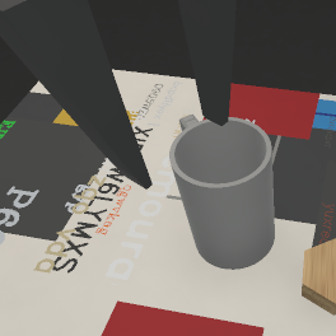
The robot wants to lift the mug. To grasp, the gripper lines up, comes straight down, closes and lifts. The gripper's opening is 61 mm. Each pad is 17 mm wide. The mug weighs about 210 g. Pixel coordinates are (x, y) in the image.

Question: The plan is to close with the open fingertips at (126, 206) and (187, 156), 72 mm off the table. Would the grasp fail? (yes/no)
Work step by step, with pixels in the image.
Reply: Way in: a finger hits the mug at (184, 129).
Answer: yes
